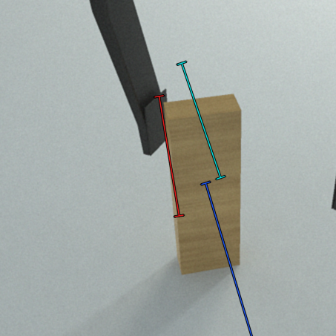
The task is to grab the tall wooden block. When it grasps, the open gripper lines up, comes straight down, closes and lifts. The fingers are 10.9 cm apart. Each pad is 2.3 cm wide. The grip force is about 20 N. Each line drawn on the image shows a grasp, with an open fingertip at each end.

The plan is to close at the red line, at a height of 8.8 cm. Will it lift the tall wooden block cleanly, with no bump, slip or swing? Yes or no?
Yes
